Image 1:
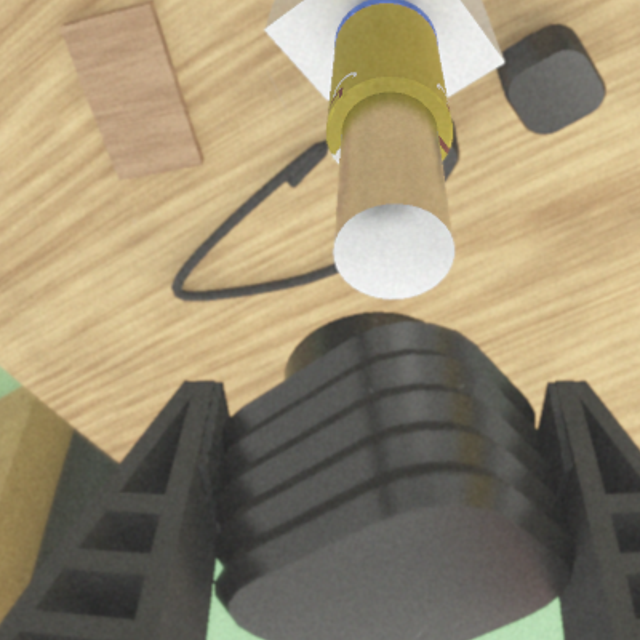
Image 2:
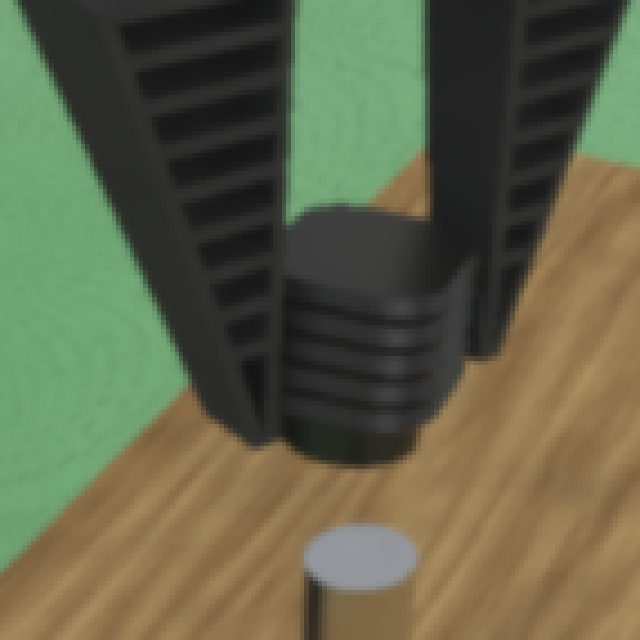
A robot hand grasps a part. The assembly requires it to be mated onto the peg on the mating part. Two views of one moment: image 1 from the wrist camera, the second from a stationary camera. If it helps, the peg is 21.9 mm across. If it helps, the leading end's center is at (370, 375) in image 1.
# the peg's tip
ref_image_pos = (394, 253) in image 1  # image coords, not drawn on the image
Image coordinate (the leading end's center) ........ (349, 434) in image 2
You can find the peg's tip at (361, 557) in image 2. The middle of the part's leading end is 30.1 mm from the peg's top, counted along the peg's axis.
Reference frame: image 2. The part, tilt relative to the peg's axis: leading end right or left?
Left

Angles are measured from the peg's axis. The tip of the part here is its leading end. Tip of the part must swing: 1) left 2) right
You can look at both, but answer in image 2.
2

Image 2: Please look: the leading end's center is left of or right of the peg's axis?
Left

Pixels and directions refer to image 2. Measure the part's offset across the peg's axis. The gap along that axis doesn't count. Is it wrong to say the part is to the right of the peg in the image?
Yes

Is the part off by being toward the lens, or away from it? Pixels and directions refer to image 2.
Toward the lens, 3 mm.

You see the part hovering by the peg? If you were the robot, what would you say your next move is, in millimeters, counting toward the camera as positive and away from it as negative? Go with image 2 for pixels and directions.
-3 mm

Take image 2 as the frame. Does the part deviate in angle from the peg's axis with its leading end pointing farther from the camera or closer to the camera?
Closer

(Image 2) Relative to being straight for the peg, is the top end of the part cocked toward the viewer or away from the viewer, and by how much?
Away from the viewer, 4°
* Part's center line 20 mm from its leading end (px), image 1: (385, 480)
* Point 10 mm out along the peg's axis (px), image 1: (395, 289)
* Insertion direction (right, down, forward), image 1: [-0.01, -0.68, 0.73]
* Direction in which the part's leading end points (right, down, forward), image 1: [-0.11, -0.66, 0.74]
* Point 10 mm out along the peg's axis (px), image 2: (363, 514)
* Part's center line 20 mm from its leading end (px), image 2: (361, 340)
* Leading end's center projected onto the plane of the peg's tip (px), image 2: (343, 564)
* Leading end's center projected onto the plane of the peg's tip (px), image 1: (370, 253)
